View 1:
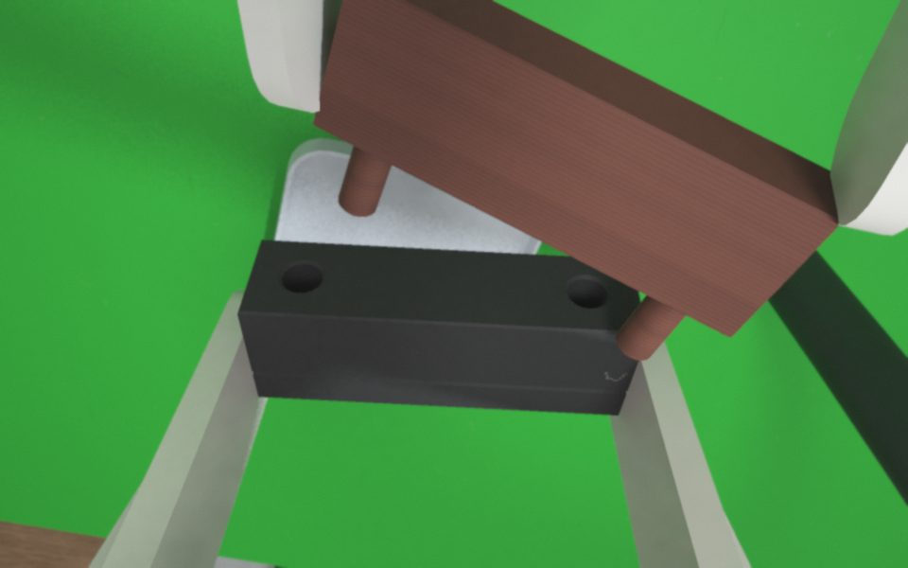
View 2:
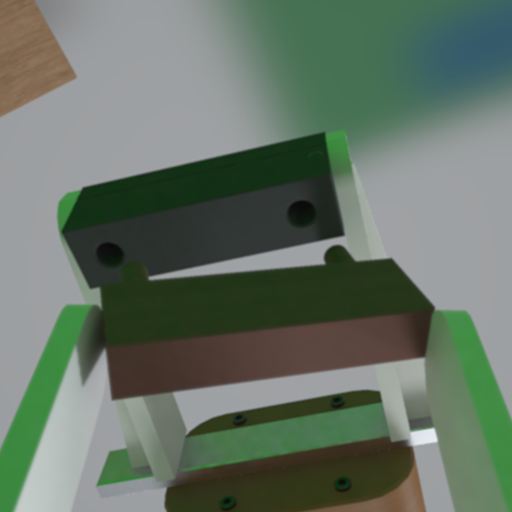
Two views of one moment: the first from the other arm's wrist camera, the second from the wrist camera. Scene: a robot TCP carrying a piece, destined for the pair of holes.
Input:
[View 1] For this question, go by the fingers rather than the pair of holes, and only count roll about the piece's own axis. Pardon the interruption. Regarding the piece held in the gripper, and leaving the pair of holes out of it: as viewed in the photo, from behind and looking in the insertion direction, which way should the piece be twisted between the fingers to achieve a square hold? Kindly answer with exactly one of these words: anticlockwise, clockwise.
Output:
anticlockwise
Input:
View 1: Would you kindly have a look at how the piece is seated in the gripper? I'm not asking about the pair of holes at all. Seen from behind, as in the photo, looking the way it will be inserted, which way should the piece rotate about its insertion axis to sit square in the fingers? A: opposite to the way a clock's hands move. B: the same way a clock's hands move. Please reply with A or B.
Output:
A
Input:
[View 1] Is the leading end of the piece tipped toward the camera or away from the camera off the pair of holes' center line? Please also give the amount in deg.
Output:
1° toward
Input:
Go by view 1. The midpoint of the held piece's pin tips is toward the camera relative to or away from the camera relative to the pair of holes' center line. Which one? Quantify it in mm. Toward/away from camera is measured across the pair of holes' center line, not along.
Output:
4.7 mm toward
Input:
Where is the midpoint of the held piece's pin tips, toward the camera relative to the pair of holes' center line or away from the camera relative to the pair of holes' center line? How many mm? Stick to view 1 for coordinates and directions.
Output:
4.7 mm toward
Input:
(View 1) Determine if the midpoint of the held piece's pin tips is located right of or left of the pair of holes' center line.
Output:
right
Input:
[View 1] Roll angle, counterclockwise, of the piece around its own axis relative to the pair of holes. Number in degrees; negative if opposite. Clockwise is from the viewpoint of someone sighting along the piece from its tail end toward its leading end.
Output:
-18
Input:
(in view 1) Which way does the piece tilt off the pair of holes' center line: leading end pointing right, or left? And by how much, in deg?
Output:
16° left
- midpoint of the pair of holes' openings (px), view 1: [445, 283]
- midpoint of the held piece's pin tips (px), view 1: [493, 276]
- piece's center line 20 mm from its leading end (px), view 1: [547, 178]
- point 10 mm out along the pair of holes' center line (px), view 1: [447, 239]
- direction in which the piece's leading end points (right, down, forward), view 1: [-0.33, 0.66, 0.67]
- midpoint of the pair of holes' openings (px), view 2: [203, 234]
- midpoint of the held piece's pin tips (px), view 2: [238, 263]
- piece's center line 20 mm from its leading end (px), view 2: [259, 308]
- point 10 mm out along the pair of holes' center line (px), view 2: [199, 258]
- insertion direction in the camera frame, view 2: [-0.01, -0.57, 0.82]
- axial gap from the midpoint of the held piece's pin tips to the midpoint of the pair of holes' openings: 7.5 mm
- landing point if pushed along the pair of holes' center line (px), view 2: [239, 245]
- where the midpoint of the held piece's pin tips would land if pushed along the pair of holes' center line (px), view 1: [489, 308]
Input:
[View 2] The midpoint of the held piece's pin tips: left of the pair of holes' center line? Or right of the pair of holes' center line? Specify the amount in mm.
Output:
8.8 mm right
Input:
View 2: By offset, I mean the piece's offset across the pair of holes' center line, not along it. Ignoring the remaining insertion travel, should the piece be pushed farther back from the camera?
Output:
No.
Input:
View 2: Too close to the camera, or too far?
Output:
Too far.
